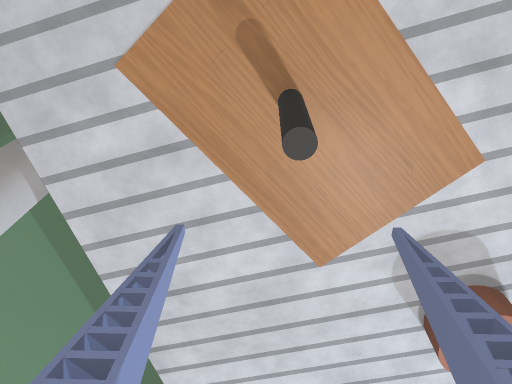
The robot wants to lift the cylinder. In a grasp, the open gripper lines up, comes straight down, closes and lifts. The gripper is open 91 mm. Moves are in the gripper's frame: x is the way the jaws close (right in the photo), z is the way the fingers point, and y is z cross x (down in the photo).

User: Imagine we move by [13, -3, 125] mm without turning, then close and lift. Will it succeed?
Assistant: Yes

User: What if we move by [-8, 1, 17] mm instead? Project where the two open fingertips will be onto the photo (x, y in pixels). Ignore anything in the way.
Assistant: [176, 209] and [365, 212]

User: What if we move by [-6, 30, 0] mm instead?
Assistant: [178, 281] and [369, 284]

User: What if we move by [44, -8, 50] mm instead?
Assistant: [281, 167] and [449, 169]

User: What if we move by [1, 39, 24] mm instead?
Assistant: [201, 264] and [368, 266]

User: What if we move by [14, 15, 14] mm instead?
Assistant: [220, 239] and [407, 241]

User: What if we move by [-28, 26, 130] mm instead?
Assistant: [184, 165] and [300, 166]

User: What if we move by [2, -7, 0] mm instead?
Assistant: [187, 214] and [399, 217]
